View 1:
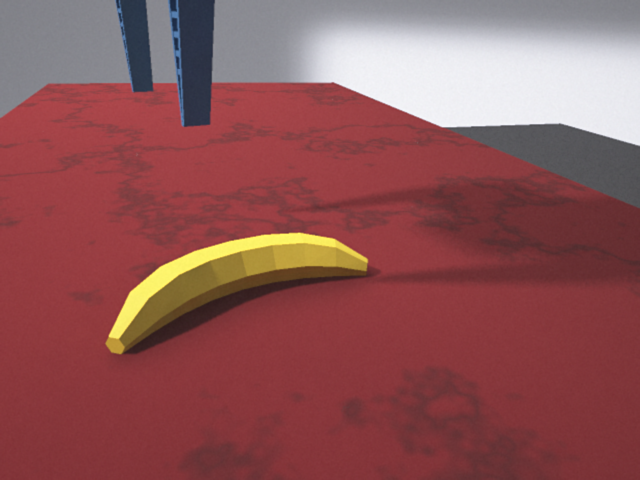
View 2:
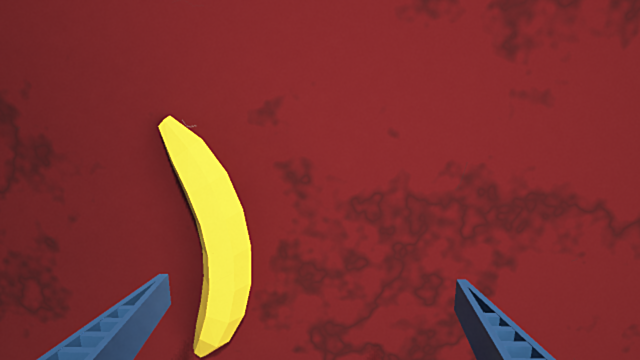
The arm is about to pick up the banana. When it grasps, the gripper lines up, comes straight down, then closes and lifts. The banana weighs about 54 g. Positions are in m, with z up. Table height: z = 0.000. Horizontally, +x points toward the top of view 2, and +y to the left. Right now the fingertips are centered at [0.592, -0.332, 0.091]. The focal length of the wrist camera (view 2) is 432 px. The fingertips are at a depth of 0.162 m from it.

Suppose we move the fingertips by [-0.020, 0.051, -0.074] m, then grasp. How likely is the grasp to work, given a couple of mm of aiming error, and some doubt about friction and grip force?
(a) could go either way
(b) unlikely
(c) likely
a

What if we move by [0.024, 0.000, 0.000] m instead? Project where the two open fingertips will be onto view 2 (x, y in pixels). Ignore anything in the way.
[163, 228] and [460, 232]

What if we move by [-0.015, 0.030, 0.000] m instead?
[98, 322] and [373, 328]

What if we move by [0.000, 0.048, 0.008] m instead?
[30, 297] and [323, 303]
